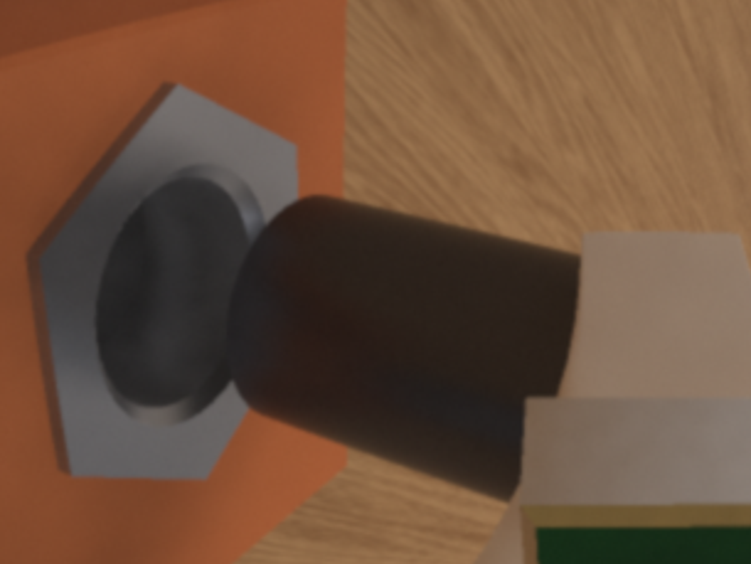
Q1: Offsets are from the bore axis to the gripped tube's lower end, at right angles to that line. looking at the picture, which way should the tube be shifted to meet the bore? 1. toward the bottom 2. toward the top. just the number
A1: 1
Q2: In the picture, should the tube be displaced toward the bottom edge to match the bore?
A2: Yes
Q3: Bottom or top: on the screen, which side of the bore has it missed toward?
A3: top
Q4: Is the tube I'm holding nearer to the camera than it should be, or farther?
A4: It's farther than it should be.
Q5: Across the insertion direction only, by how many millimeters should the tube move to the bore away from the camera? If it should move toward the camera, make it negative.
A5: -10.5 mm
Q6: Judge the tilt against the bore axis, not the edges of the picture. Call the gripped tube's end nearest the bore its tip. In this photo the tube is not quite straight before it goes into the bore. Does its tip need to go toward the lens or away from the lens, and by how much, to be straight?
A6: Toward the lens, 3.3°
